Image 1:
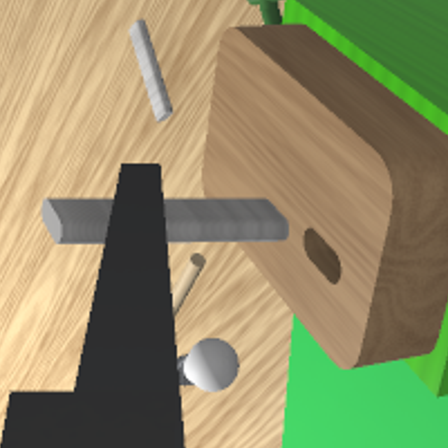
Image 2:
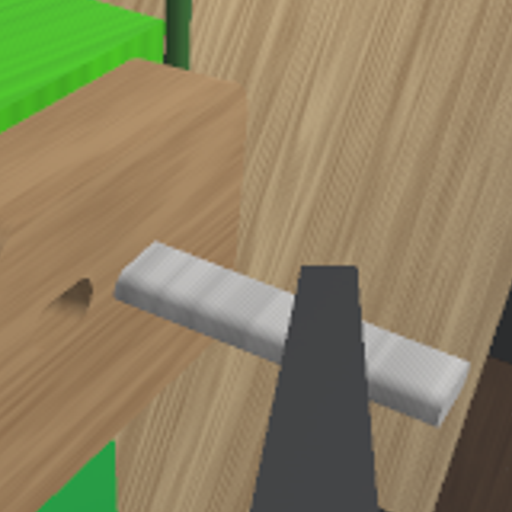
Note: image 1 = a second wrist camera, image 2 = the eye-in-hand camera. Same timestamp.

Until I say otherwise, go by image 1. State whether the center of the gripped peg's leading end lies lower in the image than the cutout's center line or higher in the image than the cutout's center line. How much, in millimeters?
7.0 mm higher

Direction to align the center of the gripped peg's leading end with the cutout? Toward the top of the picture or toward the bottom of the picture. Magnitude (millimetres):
7.0 mm down

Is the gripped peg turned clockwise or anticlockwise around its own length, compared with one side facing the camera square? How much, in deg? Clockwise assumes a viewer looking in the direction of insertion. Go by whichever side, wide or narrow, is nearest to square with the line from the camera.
28° clockwise

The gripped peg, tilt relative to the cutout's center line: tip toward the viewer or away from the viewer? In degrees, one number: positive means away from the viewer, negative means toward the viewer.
+3

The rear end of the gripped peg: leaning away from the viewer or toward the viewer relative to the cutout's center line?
Toward

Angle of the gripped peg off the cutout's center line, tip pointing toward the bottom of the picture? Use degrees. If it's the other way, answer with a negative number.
+6

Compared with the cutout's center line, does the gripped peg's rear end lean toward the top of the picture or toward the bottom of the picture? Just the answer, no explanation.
Up

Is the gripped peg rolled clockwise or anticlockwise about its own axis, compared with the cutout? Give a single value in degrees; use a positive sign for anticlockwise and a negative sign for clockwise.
+3

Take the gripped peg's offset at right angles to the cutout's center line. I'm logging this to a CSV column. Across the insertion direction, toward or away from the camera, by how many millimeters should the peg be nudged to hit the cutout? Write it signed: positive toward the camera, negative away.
10.8

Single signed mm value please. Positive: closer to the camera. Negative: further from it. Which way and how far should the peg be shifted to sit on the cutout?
10.8

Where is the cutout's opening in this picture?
(321, 255)

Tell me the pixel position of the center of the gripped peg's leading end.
(274, 219)

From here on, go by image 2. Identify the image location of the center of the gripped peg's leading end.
(136, 270)

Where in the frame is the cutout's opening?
(63, 314)

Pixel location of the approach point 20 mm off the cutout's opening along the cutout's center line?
(222, 362)

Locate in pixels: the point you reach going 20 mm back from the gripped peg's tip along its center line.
(287, 329)

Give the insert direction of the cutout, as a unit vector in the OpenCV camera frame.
[-0.92, -0.24, 0.30]

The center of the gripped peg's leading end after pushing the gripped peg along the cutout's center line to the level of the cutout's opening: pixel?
(120, 265)

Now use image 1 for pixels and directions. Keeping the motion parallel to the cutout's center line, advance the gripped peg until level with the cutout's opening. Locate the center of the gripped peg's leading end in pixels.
(285, 218)
